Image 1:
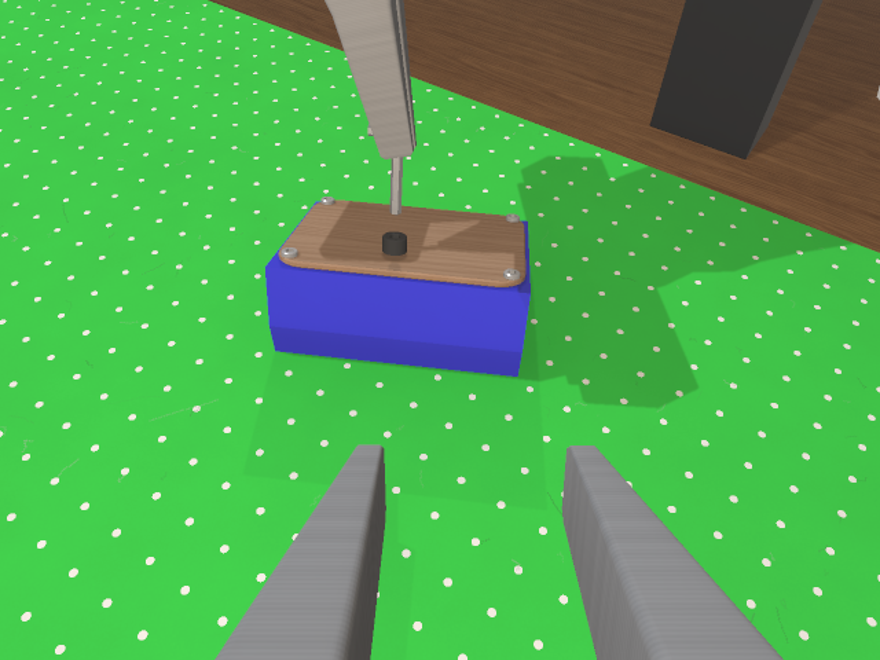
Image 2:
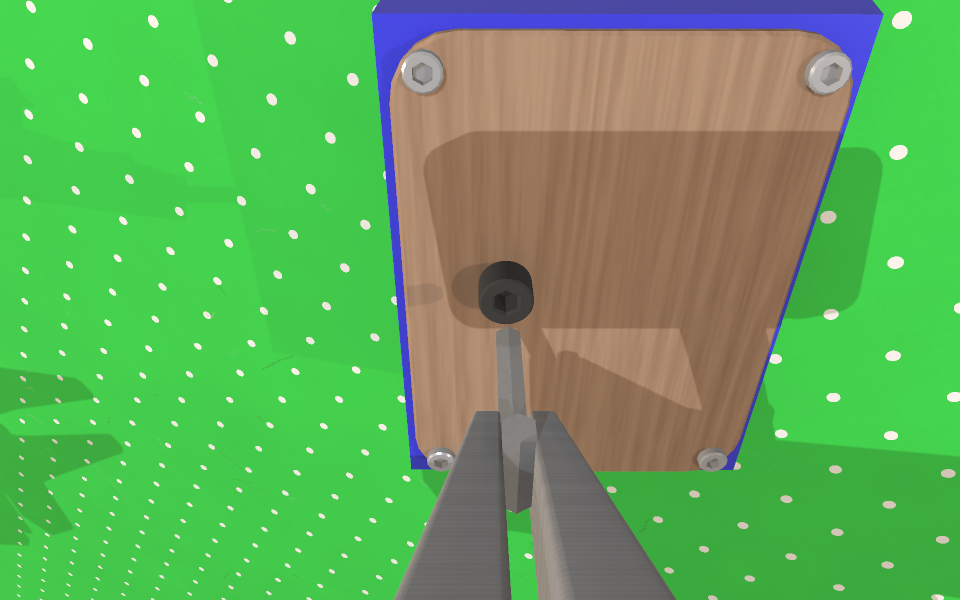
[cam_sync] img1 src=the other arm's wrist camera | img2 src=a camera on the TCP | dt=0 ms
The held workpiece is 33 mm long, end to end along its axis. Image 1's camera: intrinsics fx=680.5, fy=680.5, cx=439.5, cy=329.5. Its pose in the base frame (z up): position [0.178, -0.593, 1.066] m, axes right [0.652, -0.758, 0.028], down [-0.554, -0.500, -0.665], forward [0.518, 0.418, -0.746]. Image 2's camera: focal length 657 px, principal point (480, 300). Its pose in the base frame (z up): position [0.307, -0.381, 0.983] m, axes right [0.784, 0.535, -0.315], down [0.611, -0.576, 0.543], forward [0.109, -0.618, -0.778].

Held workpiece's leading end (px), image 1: (395, 213)
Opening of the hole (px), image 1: (394, 235)
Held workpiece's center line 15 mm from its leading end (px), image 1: (396, 174)
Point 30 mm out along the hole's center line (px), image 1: (397, 159)
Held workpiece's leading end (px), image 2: (507, 335)
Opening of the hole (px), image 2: (506, 303)
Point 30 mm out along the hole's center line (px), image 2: (513, 429)
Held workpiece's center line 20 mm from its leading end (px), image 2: (512, 425)
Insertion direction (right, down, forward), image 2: [0.00, -0.57, 0.82]
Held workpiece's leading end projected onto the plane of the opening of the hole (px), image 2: (506, 303)
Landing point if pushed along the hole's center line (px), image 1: (394, 235)
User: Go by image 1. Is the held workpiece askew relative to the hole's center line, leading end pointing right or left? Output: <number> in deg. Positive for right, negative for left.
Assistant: 0
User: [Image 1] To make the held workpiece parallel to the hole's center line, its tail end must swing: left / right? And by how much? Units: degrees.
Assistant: 0 degrees
